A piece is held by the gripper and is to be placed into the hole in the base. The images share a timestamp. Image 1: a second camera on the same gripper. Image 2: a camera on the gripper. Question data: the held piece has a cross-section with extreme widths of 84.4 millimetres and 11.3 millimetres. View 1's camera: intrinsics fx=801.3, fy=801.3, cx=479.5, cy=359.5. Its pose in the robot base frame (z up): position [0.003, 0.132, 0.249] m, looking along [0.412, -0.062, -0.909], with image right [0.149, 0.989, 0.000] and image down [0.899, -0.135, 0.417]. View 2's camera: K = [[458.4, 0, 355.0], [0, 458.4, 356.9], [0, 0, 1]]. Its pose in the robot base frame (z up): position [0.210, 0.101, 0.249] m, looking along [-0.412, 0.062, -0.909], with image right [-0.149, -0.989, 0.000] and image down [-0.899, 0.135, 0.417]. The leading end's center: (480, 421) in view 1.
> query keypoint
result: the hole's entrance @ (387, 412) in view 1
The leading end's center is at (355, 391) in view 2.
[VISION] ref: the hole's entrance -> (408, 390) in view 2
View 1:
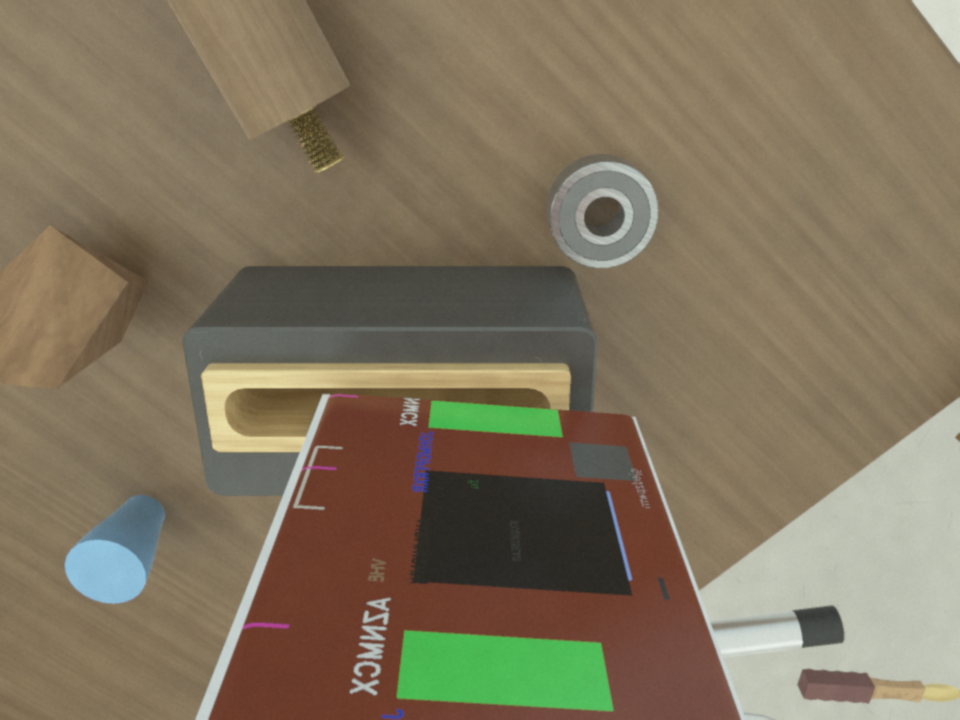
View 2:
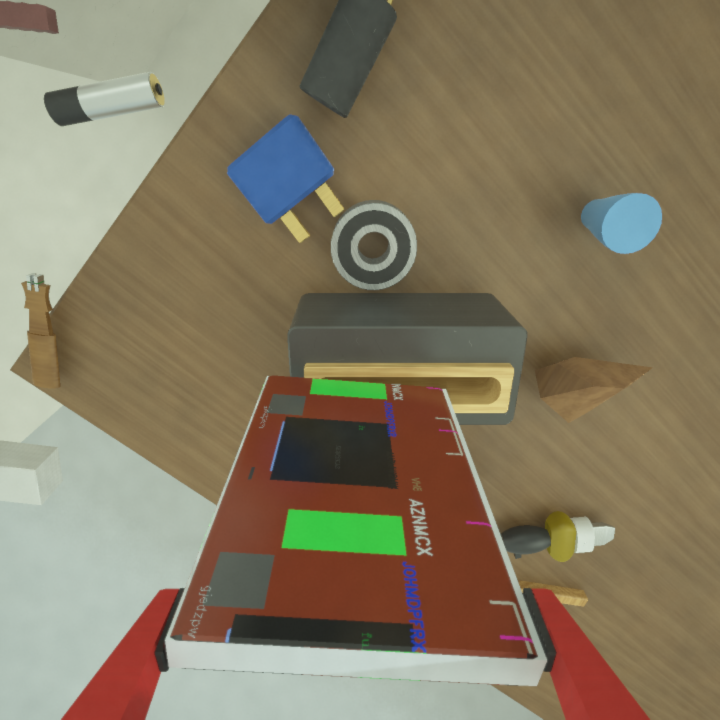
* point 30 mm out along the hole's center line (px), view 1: (374, 473)
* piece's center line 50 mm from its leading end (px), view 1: (480, 536)
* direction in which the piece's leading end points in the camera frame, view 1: [0.00, -0.42, 0.91]
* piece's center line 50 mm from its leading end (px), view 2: (355, 456)
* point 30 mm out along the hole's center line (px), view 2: (415, 425)
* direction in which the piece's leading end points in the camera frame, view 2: [0.00, -0.42, 0.91]
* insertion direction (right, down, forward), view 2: [0.00, -0.42, 0.91]
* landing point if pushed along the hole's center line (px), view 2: (355, 388)
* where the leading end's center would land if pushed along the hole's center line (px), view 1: (480, 416)
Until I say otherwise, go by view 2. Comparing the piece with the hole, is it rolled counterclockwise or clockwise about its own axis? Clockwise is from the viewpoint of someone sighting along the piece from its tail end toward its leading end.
clockwise
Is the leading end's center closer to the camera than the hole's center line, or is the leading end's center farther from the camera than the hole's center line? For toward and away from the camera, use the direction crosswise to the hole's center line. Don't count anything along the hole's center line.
closer
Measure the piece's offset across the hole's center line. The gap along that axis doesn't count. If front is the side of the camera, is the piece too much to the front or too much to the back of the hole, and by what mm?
Too much to the front, 4 mm.
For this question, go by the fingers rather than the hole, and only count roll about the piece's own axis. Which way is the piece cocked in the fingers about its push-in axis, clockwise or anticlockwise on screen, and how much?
clockwise, 5°
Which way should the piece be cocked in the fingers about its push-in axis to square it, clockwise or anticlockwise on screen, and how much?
anticlockwise, 5°
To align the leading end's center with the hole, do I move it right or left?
right
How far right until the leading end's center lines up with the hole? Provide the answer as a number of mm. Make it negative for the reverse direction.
25
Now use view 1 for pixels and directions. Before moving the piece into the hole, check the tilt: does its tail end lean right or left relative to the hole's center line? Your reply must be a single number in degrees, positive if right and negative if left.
0
